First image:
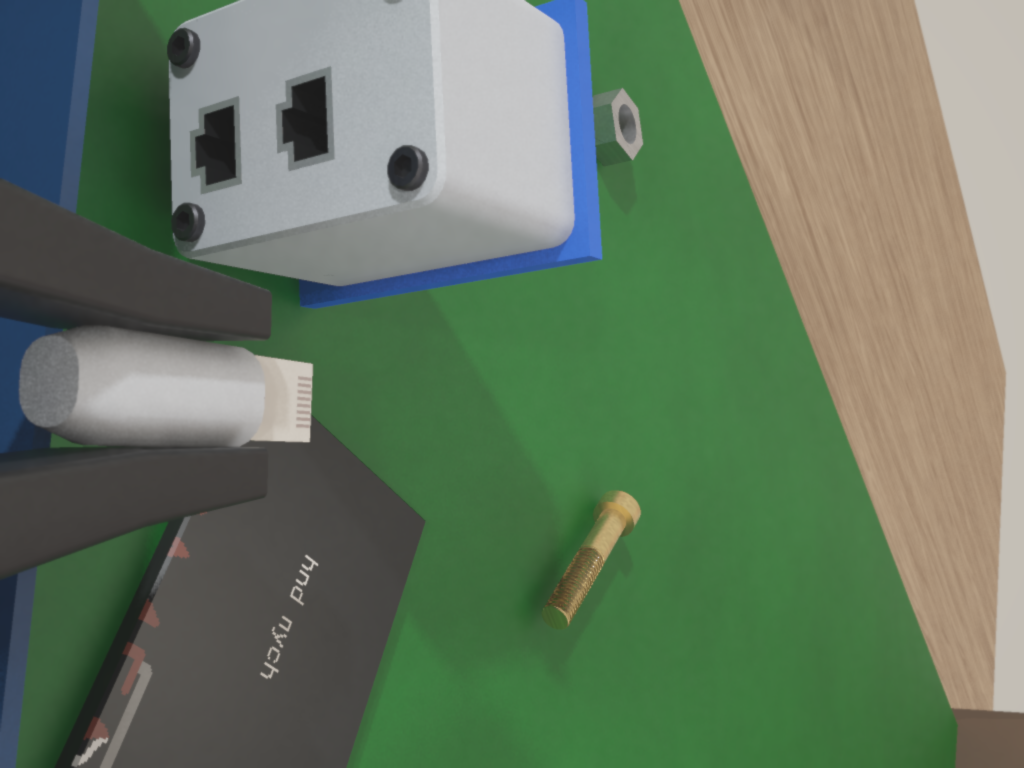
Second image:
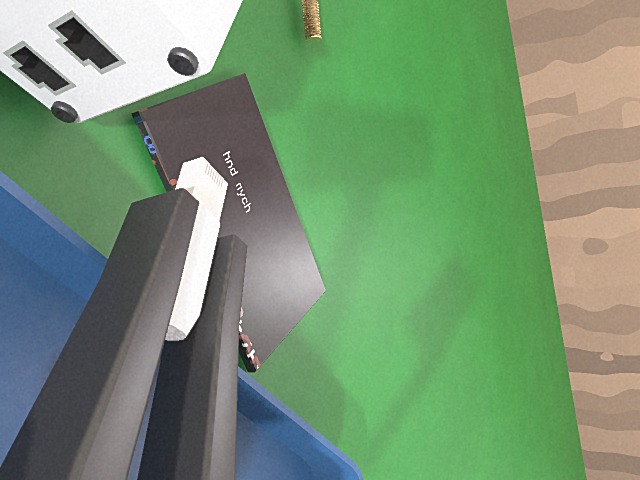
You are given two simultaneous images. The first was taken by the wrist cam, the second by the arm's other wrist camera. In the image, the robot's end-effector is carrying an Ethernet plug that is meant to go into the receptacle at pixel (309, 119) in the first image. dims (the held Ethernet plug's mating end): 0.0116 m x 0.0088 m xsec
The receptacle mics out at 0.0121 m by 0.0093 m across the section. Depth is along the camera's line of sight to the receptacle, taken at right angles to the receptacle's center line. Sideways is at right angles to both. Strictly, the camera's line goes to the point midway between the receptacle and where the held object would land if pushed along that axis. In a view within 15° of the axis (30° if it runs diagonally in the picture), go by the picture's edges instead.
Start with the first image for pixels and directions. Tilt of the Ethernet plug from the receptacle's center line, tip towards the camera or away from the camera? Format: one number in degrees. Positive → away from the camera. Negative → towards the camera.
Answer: 9

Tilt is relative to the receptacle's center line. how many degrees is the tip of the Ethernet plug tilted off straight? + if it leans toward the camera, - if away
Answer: -9°

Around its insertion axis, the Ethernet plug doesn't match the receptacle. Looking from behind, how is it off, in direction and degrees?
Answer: Clockwise by 5°

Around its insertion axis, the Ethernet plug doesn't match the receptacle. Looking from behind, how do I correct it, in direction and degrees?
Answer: Counter-clockwise by 5°

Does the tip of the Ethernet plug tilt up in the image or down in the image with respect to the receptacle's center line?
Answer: Down

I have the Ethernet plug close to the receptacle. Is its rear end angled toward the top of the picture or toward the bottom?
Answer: Top

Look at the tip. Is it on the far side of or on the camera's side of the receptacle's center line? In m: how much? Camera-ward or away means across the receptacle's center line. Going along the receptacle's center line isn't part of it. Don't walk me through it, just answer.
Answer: Camera's side, 0.0094 m

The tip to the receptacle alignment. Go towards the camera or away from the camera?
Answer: Away
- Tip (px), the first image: (293, 402)
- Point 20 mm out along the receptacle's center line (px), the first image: (209, 82)
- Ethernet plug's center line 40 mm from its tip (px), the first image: (97, 385)
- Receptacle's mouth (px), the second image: (87, 44)
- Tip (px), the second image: (206, 172)
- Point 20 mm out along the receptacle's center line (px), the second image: (45, 112)
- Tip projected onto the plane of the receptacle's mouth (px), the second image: (207, 168)
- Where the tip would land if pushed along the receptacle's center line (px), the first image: (300, 403)
